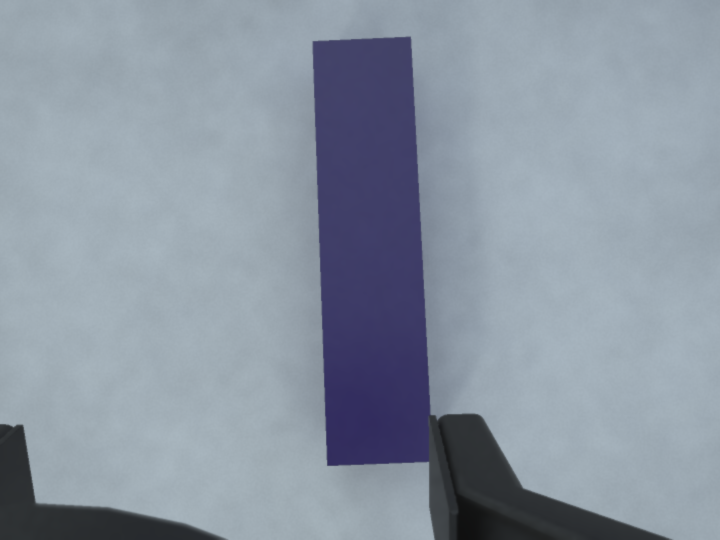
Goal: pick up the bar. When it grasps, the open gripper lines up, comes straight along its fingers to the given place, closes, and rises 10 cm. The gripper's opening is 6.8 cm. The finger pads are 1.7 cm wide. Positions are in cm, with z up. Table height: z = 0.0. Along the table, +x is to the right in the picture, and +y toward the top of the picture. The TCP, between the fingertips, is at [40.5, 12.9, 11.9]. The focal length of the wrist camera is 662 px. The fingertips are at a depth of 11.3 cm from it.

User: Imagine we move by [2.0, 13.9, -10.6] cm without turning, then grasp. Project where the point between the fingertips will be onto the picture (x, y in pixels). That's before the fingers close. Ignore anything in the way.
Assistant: [358, 5]

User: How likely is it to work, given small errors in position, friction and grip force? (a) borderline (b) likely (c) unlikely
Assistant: c

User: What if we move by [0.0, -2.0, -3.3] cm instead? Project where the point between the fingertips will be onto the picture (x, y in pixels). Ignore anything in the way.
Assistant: [259, 533]

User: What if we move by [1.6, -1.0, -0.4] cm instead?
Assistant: [325, 522]
